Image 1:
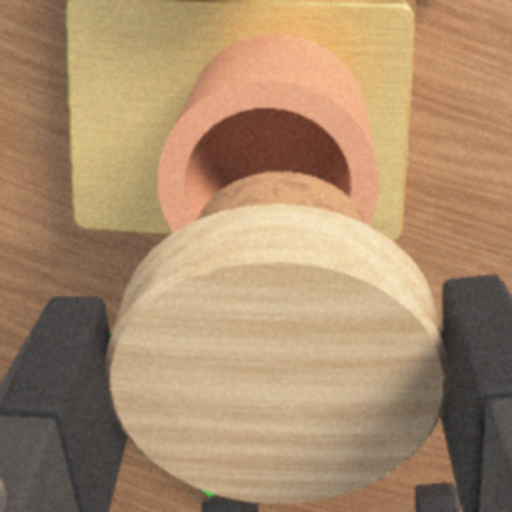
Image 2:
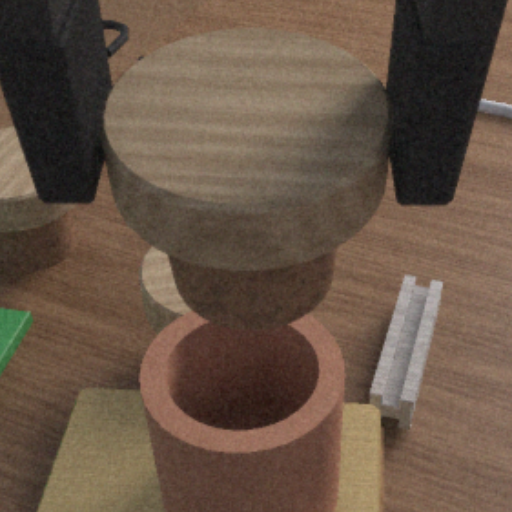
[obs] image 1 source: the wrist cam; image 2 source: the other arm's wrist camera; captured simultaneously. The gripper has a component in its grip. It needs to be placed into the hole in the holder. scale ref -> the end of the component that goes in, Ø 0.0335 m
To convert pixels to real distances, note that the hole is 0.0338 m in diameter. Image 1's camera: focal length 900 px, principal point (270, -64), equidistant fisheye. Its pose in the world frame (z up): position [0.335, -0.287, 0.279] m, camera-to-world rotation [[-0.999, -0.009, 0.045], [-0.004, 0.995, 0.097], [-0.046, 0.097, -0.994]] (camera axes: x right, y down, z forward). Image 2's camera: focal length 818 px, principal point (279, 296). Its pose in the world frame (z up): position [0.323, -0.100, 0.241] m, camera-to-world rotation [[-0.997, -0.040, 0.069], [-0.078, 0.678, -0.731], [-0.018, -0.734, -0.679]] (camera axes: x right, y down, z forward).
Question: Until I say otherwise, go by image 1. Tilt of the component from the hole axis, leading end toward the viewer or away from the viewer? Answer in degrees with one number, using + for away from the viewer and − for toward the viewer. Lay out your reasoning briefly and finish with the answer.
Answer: Leading end at (281, 251)
30 mm back along its center line: (277, 361)
If it were straight, that would be at (273, 341)
The difference has a component of 20.4 px away from the viewer
At about 5.84 px/mm, that's 20.4 / 5.84 = 3.5 mm
Its tail end leans asin(3.5 / 30) = 7° that way, so its leading end points toward the viewer
Final answer: -7
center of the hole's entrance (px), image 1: (267, 187)
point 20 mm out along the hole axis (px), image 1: (262, 227)
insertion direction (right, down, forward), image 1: [0.05, -0.10, 0.99]
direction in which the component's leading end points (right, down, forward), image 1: [0.03, -0.21, 0.98]
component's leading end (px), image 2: (253, 267)
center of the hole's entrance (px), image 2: (242, 368)
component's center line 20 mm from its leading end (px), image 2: (250, 190)
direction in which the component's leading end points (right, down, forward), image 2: [0.01, 0.65, 0.76]
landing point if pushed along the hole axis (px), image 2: (259, 370)
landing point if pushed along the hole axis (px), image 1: (286, 188)
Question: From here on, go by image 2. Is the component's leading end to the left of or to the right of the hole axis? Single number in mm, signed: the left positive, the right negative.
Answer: -3.6
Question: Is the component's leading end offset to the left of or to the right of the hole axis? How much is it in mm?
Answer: 3.6 mm right
